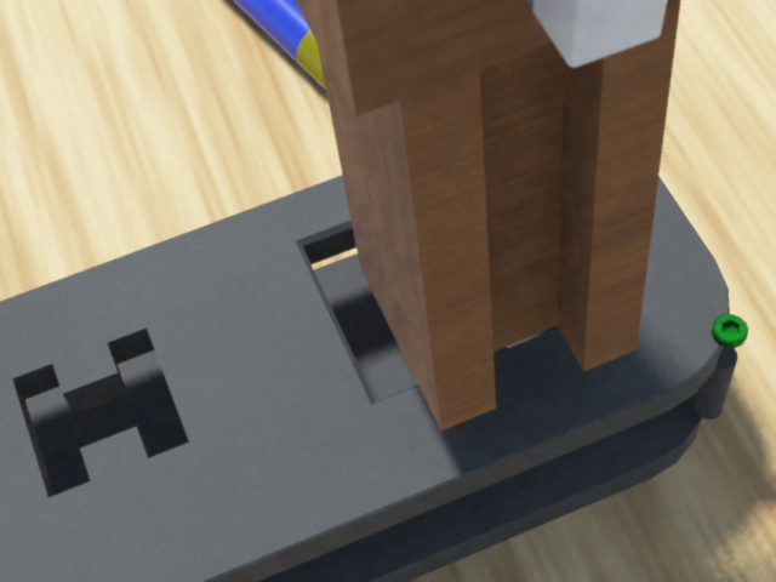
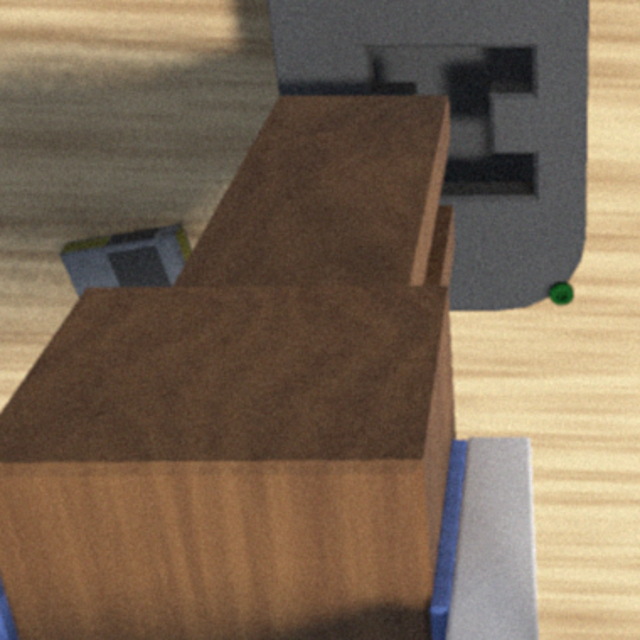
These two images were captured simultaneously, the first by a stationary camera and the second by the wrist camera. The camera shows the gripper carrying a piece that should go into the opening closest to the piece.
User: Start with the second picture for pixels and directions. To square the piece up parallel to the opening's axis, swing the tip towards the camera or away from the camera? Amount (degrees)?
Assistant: 1° towards

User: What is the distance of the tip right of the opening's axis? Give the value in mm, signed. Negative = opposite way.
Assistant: -14.0

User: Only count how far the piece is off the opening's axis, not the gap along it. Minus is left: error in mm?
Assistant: -14.0 mm

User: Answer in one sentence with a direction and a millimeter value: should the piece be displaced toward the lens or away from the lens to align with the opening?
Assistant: It should be displaced 9.3 mm toward the lens.

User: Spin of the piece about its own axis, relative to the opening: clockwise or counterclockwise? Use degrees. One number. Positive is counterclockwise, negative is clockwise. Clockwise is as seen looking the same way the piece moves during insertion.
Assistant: 0

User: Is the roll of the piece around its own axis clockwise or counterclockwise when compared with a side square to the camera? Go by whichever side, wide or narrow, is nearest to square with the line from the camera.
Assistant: Counterclockwise

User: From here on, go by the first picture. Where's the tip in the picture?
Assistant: [494, 307]

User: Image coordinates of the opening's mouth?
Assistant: [428, 282]

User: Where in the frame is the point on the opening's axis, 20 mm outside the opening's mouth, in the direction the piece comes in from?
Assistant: [423, 214]

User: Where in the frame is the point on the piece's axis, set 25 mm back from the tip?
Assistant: [490, 216]

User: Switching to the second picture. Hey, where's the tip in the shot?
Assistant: [370, 172]

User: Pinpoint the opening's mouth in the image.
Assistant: [452, 125]

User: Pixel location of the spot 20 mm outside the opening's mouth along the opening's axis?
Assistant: [444, 167]

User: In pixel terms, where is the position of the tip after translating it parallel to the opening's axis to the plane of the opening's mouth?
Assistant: [378, 147]

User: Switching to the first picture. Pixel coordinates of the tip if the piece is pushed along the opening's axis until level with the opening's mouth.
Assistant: [494, 344]
